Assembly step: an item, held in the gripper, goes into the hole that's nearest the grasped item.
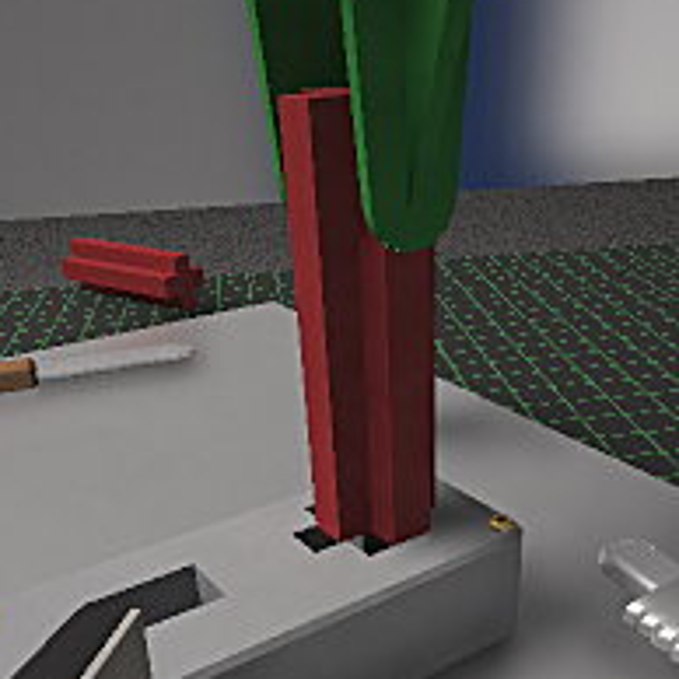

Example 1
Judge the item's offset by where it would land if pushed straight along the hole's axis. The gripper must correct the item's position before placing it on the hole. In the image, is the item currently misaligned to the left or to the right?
To the right
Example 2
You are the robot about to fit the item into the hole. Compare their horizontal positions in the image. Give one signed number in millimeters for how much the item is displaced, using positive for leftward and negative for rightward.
-5.5 mm
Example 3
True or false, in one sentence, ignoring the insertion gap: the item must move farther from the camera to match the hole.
False, it must not move farther from the camera.
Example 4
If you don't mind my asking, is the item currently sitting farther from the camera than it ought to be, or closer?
farther
